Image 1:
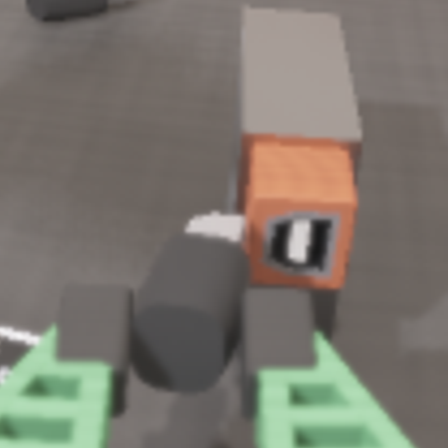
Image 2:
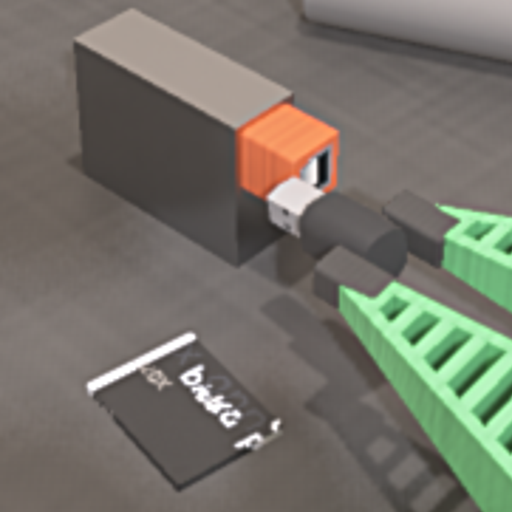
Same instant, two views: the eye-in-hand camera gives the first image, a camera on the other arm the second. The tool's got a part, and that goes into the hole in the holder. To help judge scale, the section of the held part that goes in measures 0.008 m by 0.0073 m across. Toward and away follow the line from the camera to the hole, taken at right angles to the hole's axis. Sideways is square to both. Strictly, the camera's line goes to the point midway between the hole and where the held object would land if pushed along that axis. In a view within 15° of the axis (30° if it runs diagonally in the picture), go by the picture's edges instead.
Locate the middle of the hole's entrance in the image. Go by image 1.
[299, 243]
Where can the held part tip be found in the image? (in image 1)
[217, 240]
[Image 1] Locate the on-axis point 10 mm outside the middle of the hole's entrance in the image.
[302, 286]
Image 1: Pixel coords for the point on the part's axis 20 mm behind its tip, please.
[192, 306]
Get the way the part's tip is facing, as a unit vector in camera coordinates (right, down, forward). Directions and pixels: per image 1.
[0.16, -0.19, 0.97]
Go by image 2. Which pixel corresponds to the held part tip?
[282, 200]
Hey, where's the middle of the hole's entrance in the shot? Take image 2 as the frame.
[315, 174]
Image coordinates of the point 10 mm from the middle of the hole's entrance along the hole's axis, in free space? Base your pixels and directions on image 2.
[353, 194]
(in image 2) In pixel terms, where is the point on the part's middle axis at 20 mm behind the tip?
[348, 237]
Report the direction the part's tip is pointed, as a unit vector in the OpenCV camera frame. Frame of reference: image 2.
[-0.68, -0.29, 0.68]
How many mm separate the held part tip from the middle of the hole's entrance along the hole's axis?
1.0 mm
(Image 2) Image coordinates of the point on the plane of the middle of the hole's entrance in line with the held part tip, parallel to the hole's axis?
[278, 198]
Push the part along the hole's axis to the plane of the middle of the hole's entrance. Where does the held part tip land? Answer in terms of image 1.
[217, 236]
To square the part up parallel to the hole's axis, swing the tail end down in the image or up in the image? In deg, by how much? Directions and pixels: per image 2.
1° down
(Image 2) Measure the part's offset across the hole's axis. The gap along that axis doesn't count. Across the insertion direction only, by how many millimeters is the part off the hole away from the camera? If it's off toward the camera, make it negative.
-8.0 mm
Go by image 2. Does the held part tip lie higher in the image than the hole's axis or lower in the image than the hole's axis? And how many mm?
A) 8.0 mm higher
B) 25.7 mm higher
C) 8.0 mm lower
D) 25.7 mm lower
C
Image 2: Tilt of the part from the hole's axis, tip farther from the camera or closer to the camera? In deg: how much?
12° farther
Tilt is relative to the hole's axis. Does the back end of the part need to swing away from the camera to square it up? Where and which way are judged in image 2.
Yes
